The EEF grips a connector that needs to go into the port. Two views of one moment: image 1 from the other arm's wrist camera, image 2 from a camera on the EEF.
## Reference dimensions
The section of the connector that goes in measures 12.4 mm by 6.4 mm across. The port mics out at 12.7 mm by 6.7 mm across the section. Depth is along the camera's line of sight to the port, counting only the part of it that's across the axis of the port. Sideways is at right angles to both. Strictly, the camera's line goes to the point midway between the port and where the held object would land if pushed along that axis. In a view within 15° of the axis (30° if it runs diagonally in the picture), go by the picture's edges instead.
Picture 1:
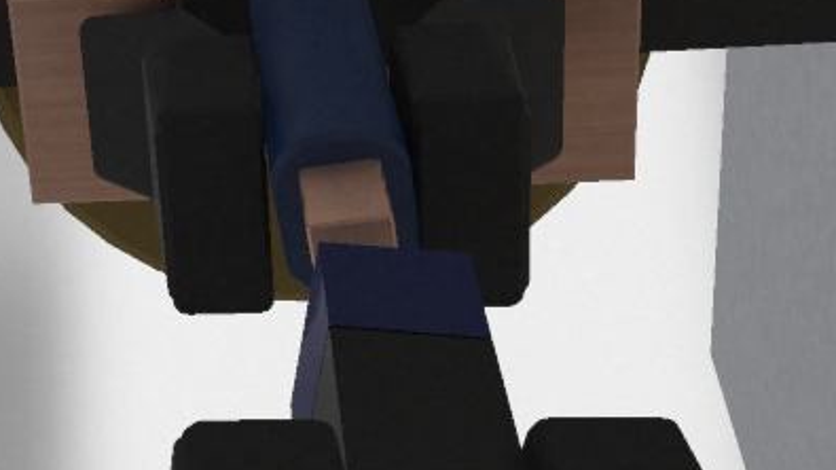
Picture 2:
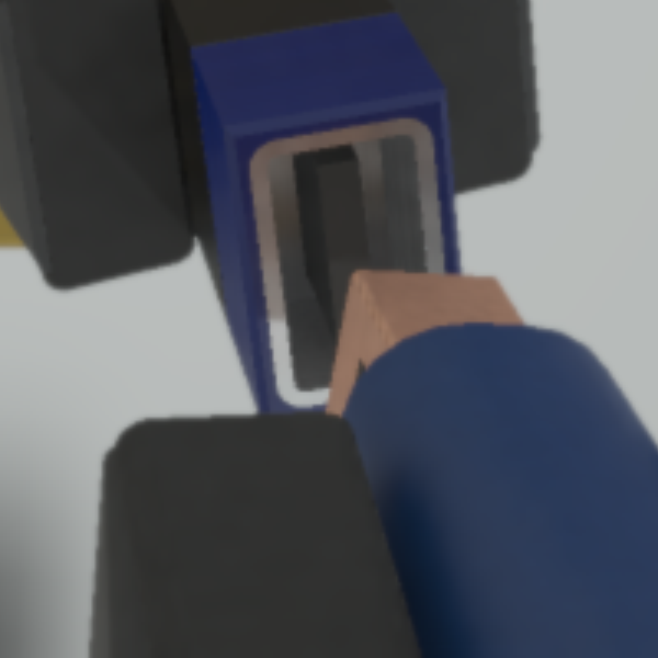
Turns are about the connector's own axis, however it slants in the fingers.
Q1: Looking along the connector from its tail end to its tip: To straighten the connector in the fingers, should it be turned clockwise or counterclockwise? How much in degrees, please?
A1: 6° counterclockwise

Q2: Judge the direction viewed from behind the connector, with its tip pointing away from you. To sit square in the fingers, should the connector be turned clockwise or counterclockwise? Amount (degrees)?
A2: 6° counterclockwise

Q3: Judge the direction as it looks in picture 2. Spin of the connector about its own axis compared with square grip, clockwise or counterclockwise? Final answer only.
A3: Clockwise

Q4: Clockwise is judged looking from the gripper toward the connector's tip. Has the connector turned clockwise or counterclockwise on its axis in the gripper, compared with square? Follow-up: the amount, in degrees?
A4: 6° clockwise
